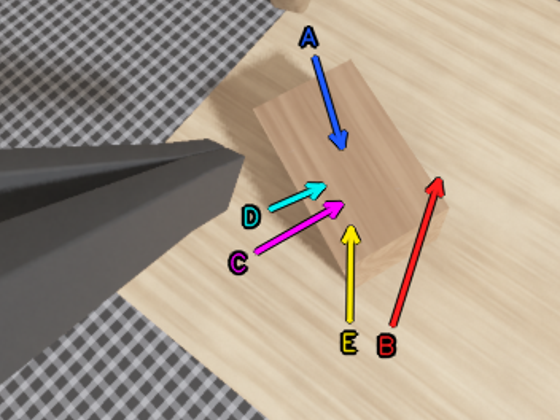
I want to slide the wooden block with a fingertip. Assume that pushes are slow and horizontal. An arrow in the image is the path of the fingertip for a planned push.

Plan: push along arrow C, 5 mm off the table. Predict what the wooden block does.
It slides along with almost no turn.
